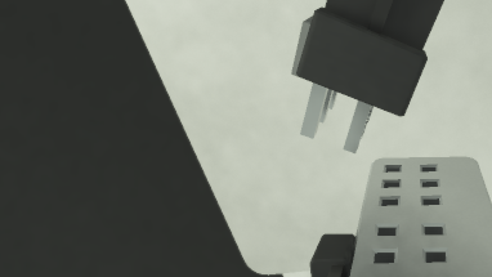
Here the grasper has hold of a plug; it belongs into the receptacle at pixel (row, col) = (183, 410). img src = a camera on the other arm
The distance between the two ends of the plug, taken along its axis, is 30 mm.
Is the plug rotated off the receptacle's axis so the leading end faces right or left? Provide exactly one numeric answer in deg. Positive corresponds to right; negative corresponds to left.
-20
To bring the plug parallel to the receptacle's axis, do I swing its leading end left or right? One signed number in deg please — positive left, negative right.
-20
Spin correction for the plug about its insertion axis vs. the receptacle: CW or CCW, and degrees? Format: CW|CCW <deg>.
CCW 3
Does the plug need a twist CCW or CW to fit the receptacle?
It needs a 3° twist CCW.
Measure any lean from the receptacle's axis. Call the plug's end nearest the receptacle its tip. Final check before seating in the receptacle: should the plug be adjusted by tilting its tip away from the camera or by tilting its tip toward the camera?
It should be adjusted by tilting its tip 7° toward the camera.
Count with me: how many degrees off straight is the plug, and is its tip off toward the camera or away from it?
7 degrees, away from the camera.
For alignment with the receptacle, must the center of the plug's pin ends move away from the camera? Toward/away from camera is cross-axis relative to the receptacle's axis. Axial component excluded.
no
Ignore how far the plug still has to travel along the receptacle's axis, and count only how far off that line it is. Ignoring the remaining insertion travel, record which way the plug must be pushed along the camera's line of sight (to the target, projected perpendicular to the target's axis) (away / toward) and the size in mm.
Toward, 4 mm
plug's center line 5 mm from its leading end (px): [342, 110]
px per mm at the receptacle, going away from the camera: 1.4
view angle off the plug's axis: 66 deg
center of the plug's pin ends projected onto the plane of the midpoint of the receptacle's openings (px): [343, 182]
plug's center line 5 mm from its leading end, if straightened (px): [336, 109]
